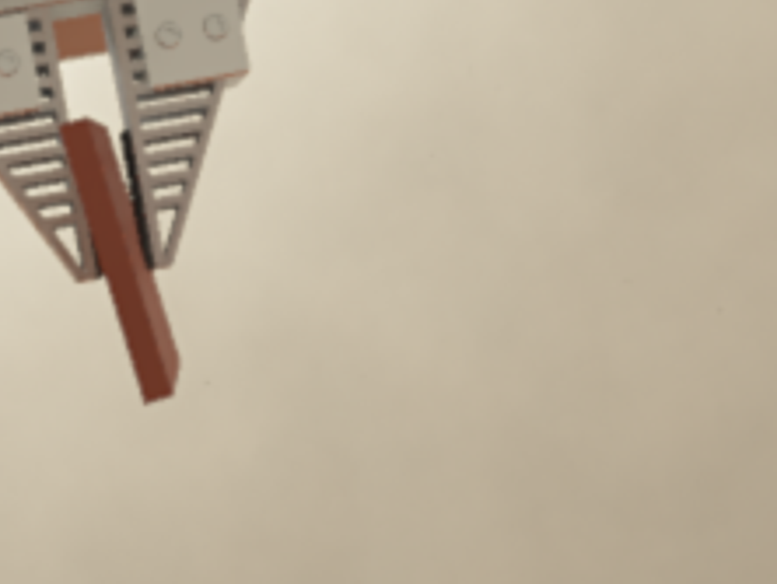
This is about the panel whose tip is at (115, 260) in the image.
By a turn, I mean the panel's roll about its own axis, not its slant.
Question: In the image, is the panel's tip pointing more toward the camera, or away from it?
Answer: Toward
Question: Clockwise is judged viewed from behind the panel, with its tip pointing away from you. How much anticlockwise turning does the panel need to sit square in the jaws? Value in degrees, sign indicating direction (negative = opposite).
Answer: 7
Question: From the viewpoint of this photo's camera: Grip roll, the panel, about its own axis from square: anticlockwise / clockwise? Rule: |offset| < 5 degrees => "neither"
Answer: Anticlockwise
